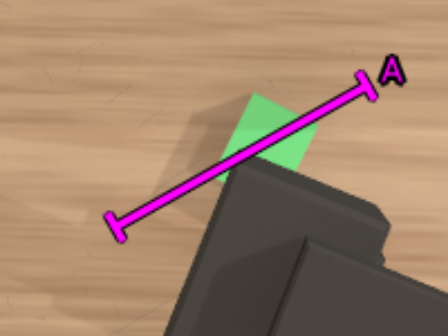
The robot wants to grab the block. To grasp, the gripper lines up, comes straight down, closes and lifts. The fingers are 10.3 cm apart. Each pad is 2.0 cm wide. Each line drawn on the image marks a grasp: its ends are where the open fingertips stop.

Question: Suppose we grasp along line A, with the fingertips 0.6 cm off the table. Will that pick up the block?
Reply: Yes.
